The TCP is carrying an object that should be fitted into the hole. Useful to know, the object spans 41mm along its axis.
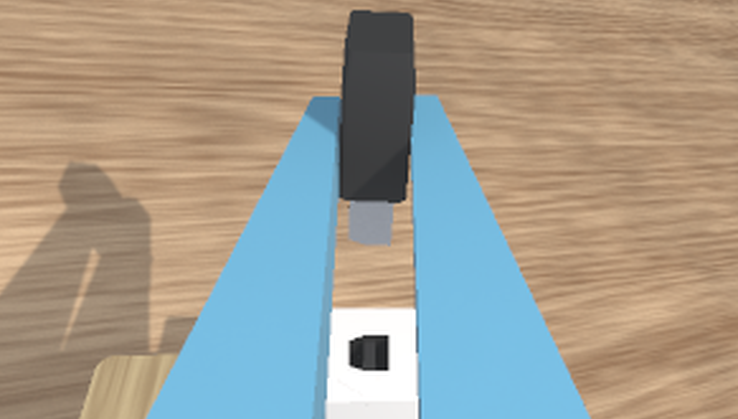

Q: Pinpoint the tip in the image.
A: (369, 229)

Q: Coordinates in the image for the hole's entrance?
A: (369, 352)

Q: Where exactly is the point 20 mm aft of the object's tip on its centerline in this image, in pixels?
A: (374, 139)

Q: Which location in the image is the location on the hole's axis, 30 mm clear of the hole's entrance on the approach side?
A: (363, 238)

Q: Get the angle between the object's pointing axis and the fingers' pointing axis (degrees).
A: 90

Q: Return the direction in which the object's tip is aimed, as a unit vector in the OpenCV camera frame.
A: [-0.06, 0.83, 0.55]

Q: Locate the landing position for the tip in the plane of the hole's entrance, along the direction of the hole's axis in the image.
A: (374, 345)

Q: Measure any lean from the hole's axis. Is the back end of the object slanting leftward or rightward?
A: It slants rightward.
